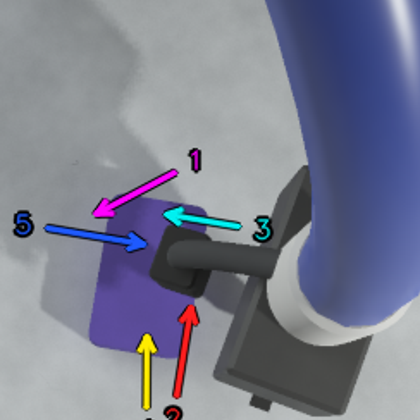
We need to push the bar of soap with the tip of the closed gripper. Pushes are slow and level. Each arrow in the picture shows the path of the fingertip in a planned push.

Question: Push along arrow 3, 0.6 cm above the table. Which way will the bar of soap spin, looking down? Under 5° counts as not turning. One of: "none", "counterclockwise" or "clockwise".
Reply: counterclockwise
